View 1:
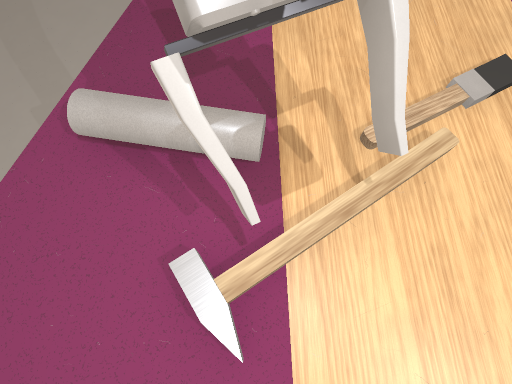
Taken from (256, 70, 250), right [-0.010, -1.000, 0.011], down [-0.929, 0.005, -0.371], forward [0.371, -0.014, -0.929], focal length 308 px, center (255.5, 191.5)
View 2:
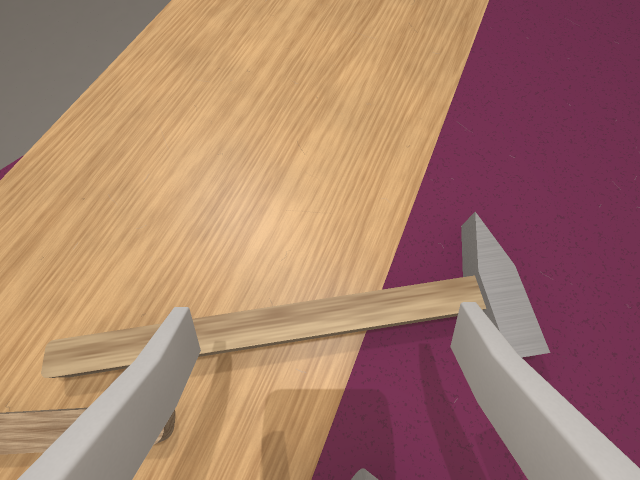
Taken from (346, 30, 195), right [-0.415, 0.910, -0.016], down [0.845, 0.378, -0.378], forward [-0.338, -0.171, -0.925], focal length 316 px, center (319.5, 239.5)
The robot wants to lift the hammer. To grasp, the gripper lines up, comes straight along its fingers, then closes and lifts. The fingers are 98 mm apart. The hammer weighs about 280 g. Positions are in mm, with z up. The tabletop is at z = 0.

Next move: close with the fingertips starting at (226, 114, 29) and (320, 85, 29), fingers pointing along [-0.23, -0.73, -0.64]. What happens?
It slips out as the fingers close.
